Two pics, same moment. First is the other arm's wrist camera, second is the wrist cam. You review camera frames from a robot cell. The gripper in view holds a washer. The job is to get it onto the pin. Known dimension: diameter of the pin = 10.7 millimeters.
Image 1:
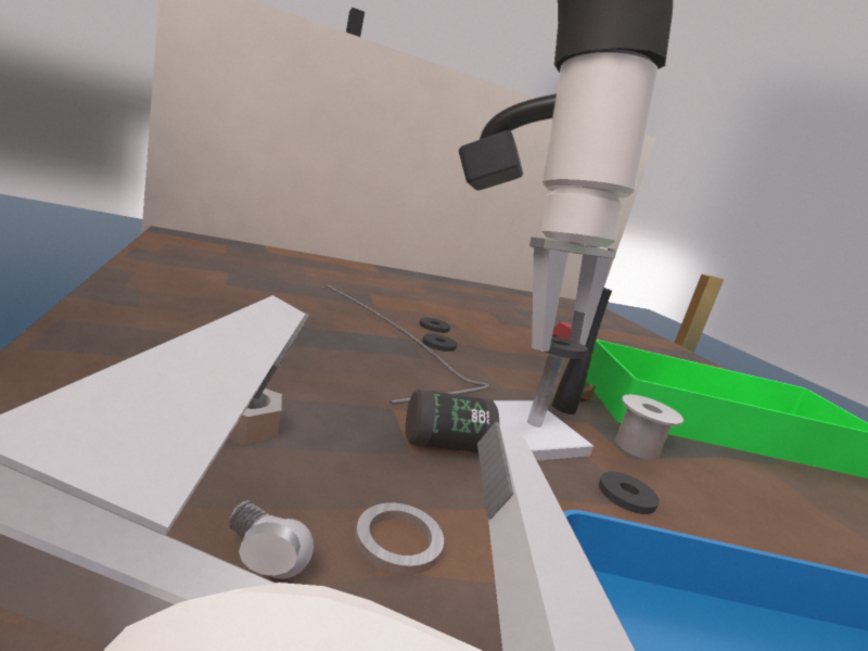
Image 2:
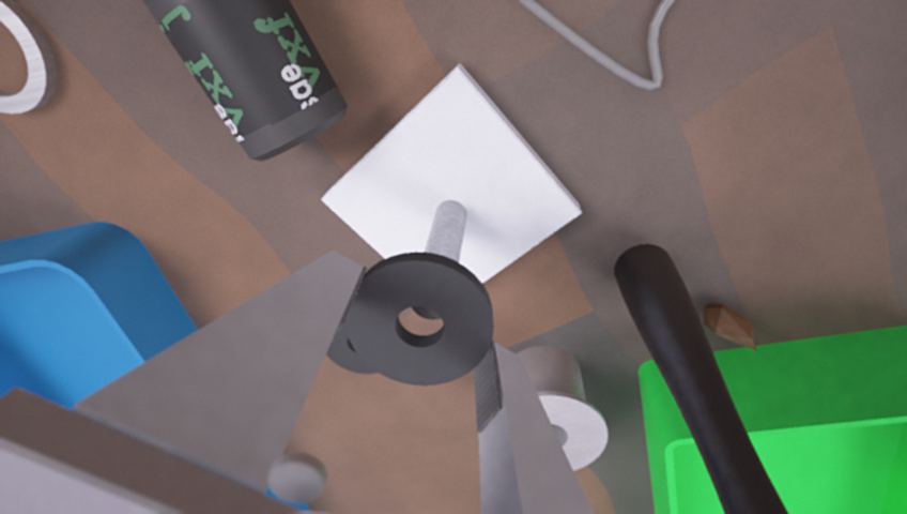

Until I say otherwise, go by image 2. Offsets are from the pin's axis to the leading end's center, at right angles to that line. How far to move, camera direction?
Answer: 1.0 mm toward the camera.

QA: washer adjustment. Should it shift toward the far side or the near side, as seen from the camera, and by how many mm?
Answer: Near side, 1.0 mm

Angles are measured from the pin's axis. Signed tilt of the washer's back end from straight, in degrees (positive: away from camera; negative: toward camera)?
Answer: -5°

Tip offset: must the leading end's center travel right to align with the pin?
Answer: Yes

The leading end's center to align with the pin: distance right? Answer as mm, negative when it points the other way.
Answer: +1.4
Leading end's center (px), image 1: [559, 350]
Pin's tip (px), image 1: [556, 355]
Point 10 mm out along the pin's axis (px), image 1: [561, 341]
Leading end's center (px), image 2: [421, 315]
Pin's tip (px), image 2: [431, 302]
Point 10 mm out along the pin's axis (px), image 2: [425, 328]
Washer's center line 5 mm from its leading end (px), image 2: [419, 327]
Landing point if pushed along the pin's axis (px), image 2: [424, 304]
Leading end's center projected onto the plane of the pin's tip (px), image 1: [557, 356]

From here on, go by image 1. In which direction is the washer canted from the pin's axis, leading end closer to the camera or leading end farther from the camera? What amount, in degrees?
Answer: 2° closer

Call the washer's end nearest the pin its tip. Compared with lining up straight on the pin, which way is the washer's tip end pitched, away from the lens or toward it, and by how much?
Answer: Toward the lens, 2°
